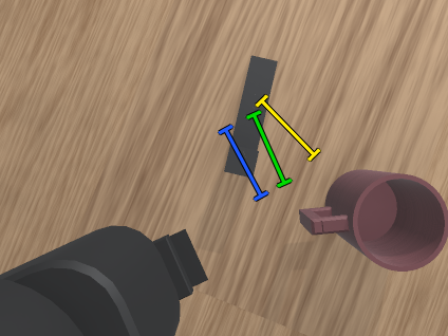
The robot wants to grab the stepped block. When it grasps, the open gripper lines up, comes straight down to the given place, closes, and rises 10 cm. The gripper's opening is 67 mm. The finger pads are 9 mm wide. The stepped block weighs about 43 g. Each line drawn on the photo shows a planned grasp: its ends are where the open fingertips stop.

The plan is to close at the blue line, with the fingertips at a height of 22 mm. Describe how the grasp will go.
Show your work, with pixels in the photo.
Open fingertips: (225, 129) and (261, 195)
Way in: clear.
The fingers overlap it by 18 mm from their tips.
Width at the pads: 33 mm
Once gripped, the pads press on it head-on.
Weight: about 43 g
Center of mass: (247, 131), 27 mm horizontally from the middle of where it's gripped
The pads can hold that.
Answer: It's held firmly, and lifts cleanly.
